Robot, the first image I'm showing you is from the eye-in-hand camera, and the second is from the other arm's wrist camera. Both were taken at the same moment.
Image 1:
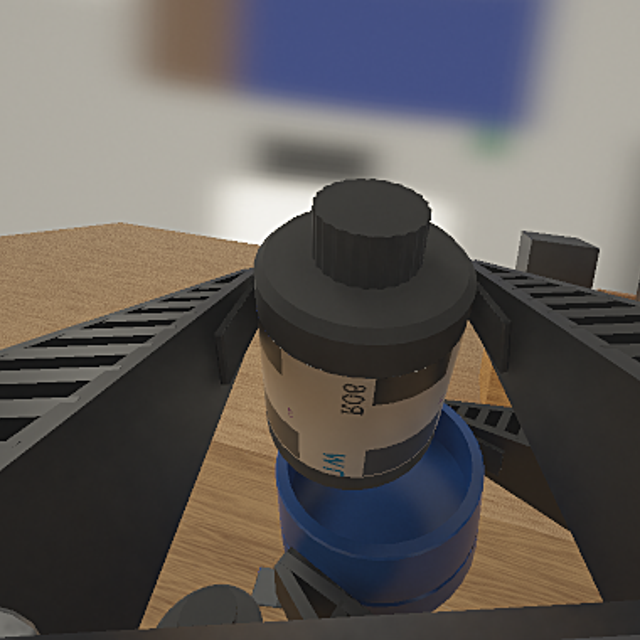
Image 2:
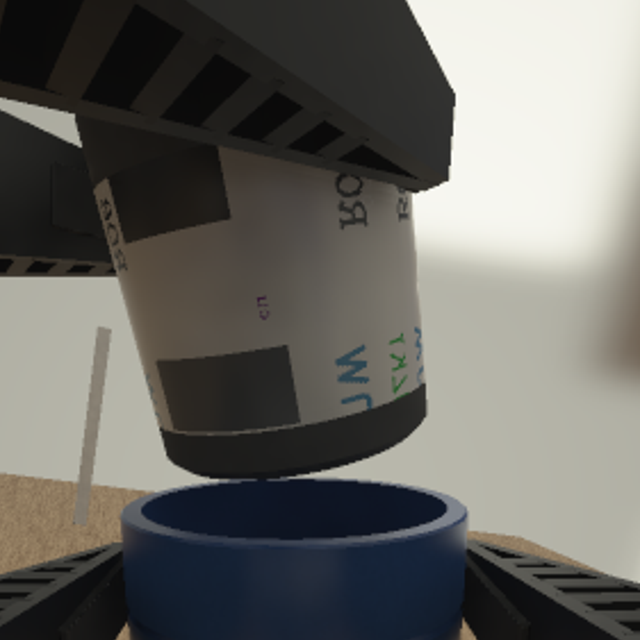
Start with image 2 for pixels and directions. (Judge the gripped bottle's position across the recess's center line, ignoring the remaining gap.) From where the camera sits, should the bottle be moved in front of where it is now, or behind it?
in front

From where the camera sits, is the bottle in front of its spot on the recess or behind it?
behind

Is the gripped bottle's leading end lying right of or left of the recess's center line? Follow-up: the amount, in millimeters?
right, 0.5 mm

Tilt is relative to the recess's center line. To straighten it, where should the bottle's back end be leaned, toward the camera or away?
It should be leaned away from the camera.

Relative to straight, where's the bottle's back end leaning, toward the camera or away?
It's leaning toward the camera.

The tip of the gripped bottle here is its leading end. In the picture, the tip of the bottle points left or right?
right

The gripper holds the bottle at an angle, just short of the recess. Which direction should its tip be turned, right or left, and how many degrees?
Left, 9 degrees
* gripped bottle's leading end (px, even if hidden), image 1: (352, 404)
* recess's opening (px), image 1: (379, 449)
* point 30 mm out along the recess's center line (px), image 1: (380, 359)
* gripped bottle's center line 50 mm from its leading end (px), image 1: (366, 266)
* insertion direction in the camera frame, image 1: [0.00, 0.95, 0.32]
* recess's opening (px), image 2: (294, 501)
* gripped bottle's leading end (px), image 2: (296, 435)
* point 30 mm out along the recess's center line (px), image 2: (293, 320)
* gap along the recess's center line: 10.7 mm
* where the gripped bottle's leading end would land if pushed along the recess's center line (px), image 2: (297, 492)
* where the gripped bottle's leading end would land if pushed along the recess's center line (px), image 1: (353, 433)
